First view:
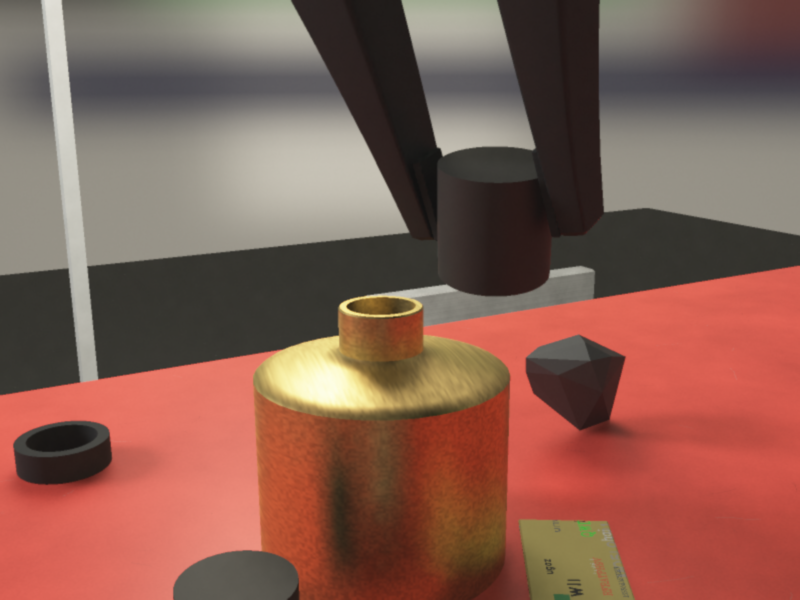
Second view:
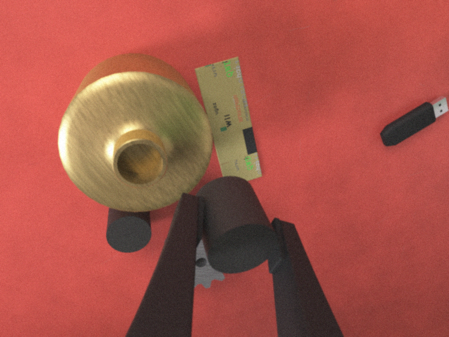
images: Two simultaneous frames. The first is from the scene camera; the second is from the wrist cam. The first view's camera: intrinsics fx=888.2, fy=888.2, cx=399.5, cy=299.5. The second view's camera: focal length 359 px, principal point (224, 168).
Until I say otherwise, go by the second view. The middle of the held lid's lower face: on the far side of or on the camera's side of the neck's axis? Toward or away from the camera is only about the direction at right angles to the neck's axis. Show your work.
The second view: leading end at (223, 200), neck at (140, 164)
The first view: leading end at (493, 272), neck at (381, 305)
Let g be the gap along the axis, d the offset away from the second view's camera, and s the offset to the right in the second view
s ≈ 30.8 mm
In the second view it looks 17.5 mm out along the axis: 0.42 g + 0.88 d - 0.21 s = 17.5
In the first view it looks 7.9 mm out along the axis: 0.97 g - 0.26 d - 0.03 s = 7.9
Solving: g = 14.5 mm, d = 20.3 mm
Final answer: Far side
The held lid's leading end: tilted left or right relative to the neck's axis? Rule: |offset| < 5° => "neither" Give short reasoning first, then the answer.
Leading end at (223, 200)
20 mm back along its center line: (236, 234)
If it were straight, that would be at (235, 226)
The difference has a component of 0.2 px right
At about 2.54 px/mm, that's 0.2 / 2.54 = 0.1 mm
Its rear end leans asin(0.1 / 20) = 0° that way
Final answer: neither
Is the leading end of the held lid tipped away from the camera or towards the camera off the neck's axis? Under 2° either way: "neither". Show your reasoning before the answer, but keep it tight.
If it were straight, the held lid would be seen about 33° from end-on
It's seen about 45° from end-on
Its rear end leans 45 - 33 = 12° away from the camera, so its leading end points towards the camera
Final answer: Towards
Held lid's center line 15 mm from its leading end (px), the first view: (494, 216)
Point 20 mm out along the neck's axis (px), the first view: (380, 234)
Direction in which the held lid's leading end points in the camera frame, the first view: [0.02, 0.89, 0.45]
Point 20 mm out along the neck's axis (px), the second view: (141, 186)
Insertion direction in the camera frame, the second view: [-0.23, -0.43, 0.88]
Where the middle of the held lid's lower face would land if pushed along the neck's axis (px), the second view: (216, 185)
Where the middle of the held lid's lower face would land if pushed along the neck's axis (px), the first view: (492, 328)
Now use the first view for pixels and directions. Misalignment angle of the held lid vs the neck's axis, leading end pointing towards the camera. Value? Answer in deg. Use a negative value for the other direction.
-12
